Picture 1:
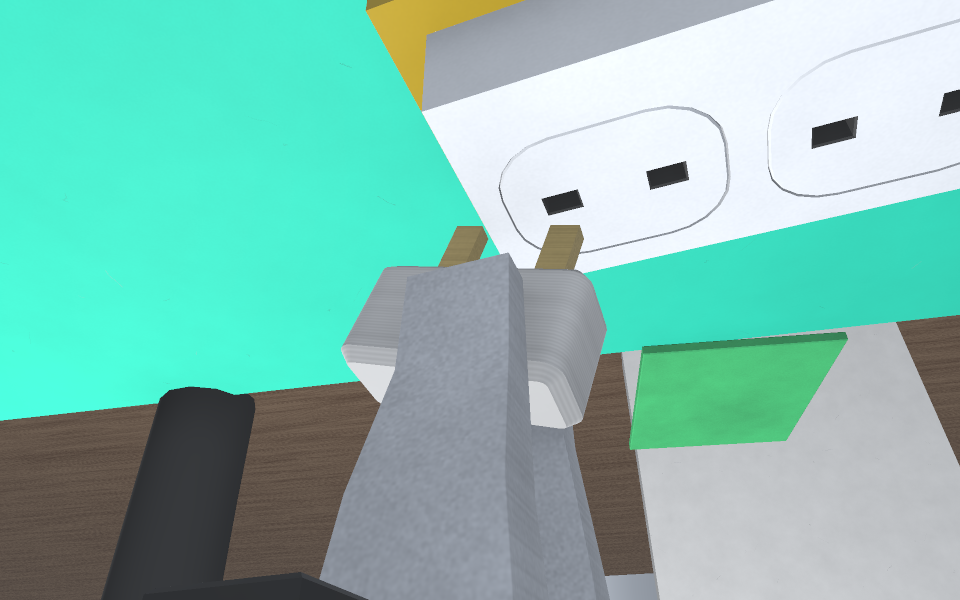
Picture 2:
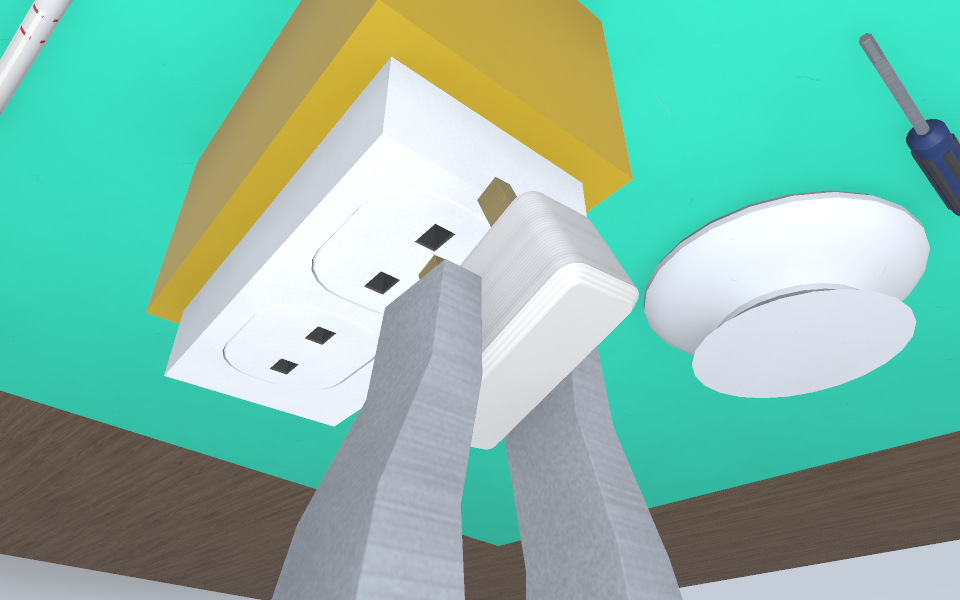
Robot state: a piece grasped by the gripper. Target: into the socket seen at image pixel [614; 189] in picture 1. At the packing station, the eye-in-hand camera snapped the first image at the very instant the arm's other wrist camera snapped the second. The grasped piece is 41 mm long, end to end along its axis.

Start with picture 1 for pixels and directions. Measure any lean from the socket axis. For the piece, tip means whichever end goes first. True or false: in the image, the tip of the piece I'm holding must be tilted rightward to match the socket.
False
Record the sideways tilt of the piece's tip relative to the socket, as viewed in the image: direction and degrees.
Right, 19°
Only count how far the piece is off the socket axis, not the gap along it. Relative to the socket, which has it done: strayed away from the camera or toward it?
away
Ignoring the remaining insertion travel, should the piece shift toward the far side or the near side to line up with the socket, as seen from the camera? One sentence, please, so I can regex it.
It should shift toward the near side.
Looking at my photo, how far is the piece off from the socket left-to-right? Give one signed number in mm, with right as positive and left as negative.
-21 mm
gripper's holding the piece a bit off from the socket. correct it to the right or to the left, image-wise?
to the right
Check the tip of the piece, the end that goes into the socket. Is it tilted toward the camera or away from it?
Away from it
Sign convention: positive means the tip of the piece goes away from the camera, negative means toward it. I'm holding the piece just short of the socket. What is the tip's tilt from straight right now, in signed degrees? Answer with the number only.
4
